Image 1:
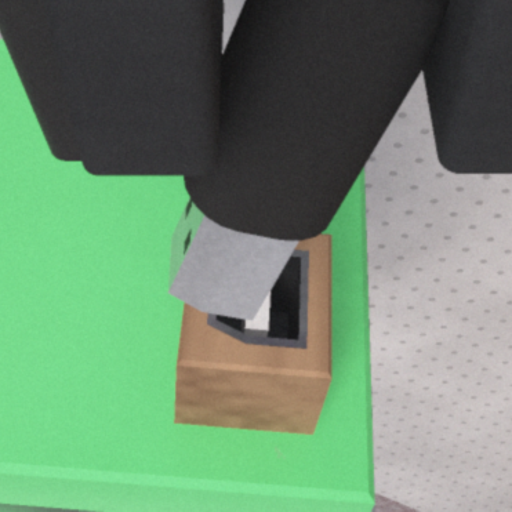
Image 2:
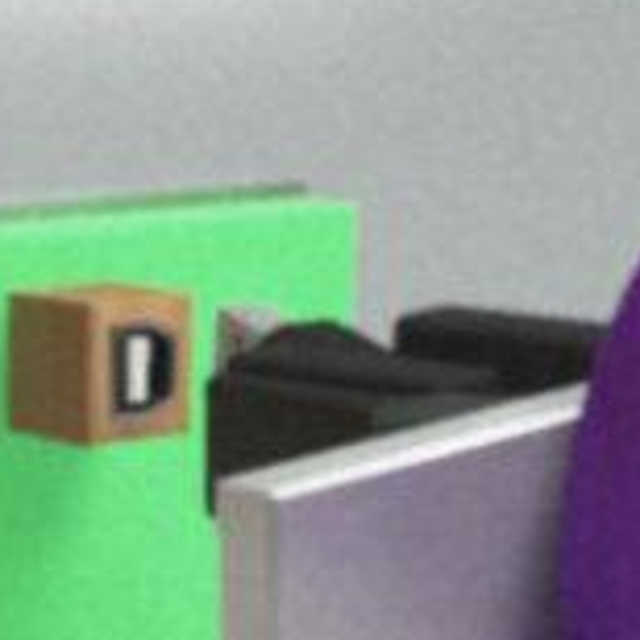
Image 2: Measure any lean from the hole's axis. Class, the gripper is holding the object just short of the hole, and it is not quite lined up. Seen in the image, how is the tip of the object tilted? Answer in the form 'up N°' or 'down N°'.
up 12°

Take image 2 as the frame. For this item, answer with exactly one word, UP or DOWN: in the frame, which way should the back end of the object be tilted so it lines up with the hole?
UP

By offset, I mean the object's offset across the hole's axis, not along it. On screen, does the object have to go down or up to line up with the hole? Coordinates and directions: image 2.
Down

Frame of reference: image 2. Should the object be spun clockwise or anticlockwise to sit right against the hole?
clockwise

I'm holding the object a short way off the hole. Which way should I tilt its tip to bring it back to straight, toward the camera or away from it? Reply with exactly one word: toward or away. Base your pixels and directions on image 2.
toward

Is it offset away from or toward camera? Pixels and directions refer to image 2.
Away

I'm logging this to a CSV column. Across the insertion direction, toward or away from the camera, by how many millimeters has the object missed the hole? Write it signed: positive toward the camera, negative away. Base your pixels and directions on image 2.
-3.9
